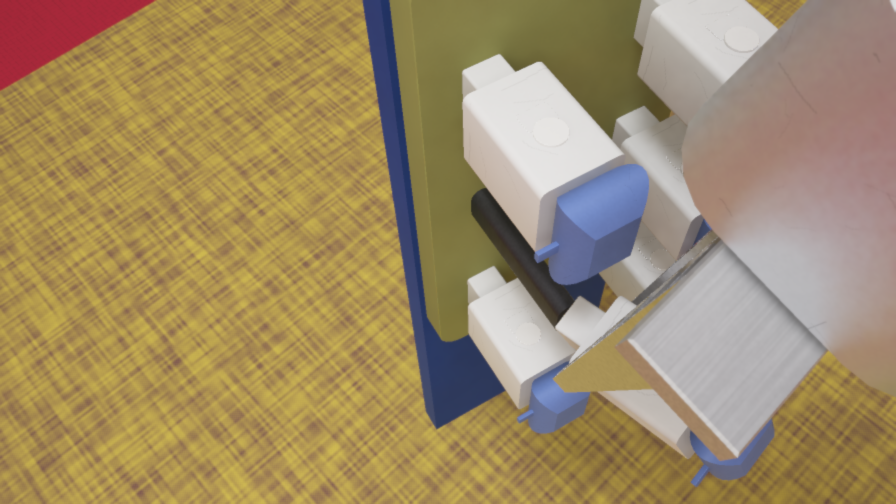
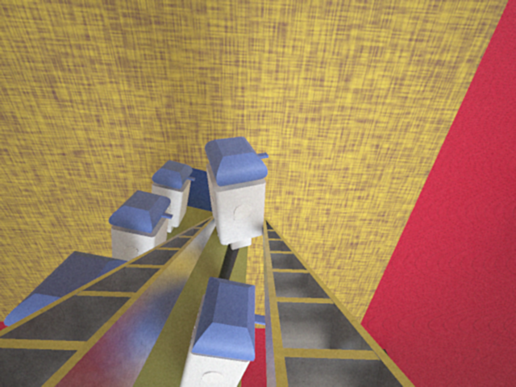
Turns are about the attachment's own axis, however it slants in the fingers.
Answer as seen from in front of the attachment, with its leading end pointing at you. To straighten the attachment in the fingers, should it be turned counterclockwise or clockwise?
counterclockwise

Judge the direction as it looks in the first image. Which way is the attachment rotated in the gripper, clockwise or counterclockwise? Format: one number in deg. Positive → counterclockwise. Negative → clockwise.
20.8

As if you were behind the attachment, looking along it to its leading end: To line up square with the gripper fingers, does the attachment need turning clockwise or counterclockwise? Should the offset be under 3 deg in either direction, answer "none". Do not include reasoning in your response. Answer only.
clockwise

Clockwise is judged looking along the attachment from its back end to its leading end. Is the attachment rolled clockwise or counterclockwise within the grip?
counterclockwise

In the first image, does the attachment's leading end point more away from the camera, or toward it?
away
